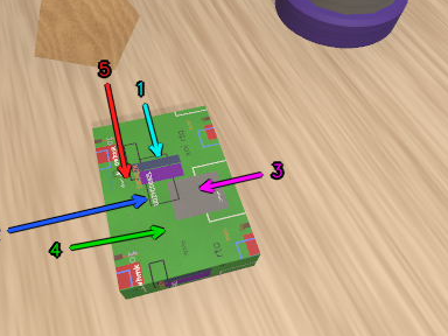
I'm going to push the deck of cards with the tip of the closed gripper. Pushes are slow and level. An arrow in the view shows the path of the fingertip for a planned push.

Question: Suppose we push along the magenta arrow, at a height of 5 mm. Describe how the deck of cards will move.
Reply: It slides along with almost no turn.
